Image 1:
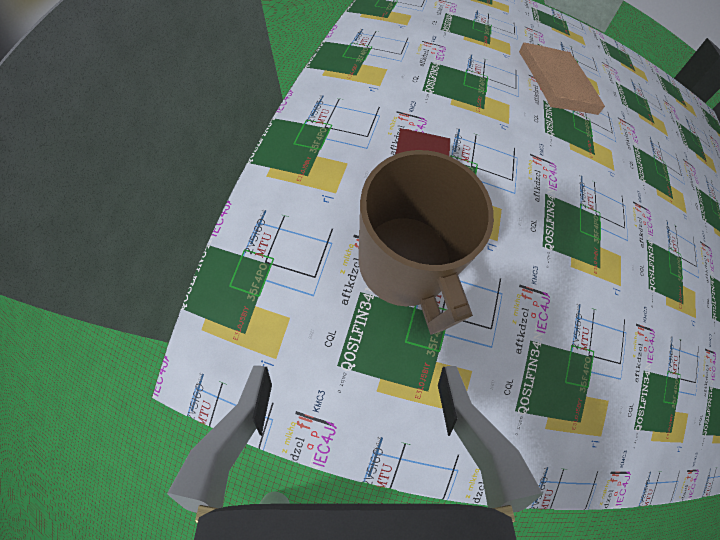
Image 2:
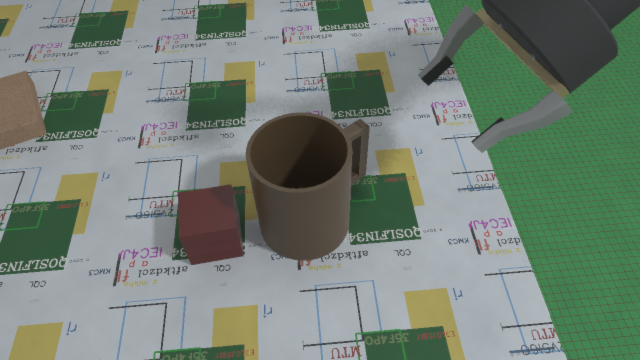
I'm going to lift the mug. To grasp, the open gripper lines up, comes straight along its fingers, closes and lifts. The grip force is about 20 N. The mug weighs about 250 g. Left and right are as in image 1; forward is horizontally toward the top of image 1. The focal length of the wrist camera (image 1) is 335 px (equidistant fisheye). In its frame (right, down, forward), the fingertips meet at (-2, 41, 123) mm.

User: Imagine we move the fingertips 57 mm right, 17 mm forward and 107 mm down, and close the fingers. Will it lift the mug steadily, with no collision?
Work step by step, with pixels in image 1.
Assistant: Open fingertips: (389, 351) and (477, 348)
Their height above the table: 34 mm
Way in: clear.
Between the pads: nothing. They close 14 mm short of it.
Answer: No
